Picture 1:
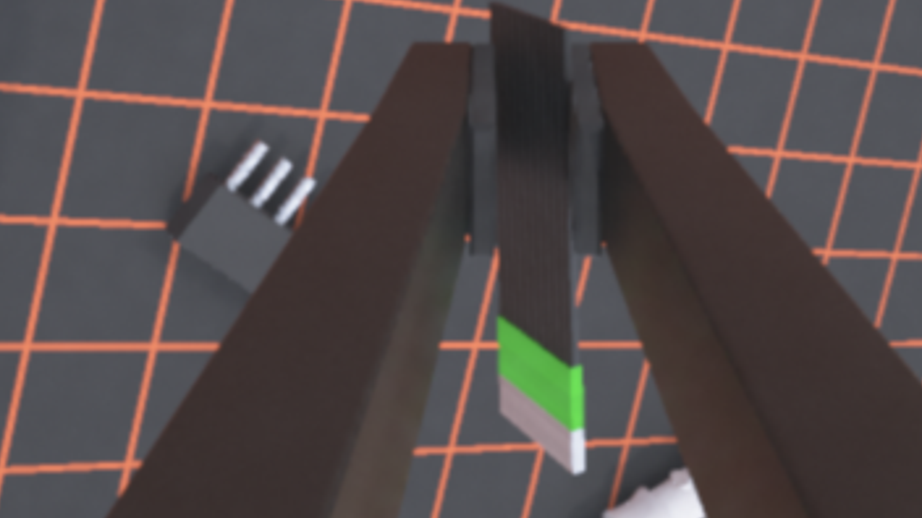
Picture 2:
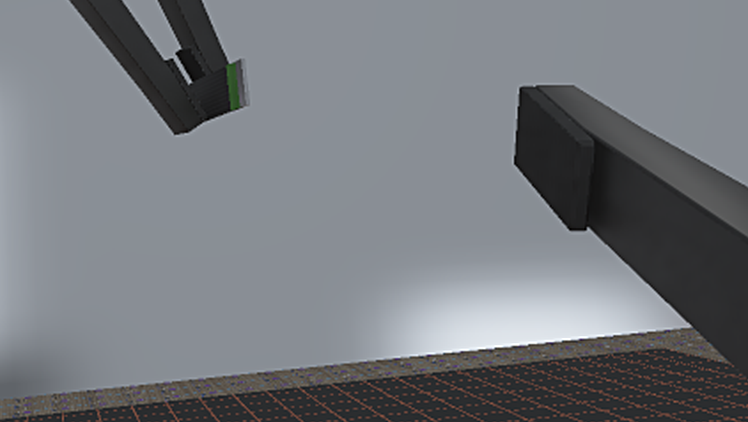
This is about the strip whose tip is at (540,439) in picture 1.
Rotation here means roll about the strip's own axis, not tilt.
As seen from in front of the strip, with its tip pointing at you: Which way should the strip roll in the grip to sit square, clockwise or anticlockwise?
anticlockwise
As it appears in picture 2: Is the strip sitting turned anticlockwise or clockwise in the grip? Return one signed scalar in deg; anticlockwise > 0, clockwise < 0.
-29.1
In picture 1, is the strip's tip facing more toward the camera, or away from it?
away
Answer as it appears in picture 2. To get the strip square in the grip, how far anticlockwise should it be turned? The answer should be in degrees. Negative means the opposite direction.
29.1
